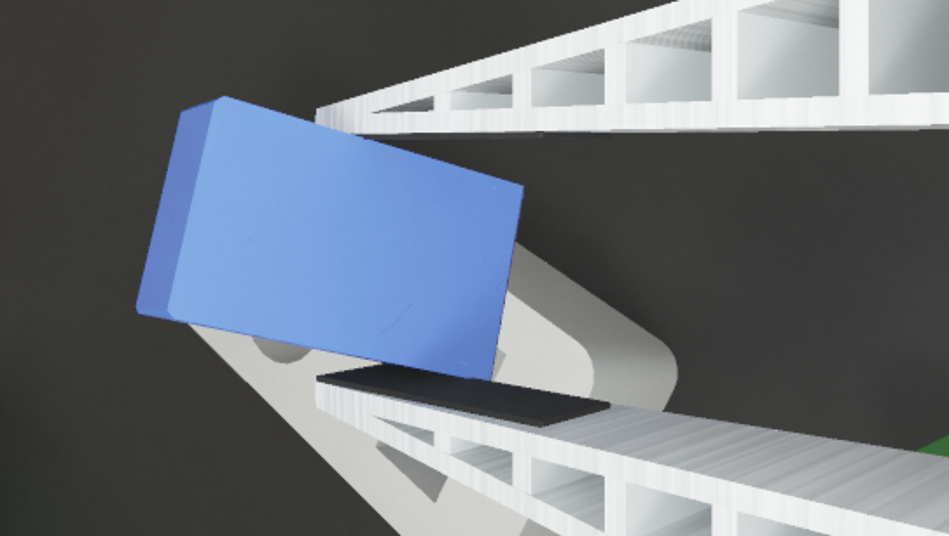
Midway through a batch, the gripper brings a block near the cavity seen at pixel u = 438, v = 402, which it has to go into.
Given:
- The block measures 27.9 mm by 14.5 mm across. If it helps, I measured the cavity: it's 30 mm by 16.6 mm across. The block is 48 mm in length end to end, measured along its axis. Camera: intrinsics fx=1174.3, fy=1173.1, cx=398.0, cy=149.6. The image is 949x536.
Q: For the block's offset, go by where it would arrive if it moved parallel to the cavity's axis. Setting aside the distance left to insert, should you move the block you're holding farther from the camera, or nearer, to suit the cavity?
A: Farther
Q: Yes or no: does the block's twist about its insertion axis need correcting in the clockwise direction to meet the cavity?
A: Yes
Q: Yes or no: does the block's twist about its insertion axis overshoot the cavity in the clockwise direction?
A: No
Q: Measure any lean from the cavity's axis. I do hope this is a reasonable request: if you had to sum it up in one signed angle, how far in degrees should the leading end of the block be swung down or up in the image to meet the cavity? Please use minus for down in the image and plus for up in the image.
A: +10.8°
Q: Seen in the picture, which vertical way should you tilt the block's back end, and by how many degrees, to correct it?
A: Down, 10.8°
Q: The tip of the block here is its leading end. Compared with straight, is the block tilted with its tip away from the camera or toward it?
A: It's tilted with its tip toward the camera.
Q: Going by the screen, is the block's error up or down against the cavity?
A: The error is up on the screen.
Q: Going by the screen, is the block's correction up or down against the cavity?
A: The correction is down on the screen.
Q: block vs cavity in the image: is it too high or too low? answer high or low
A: high
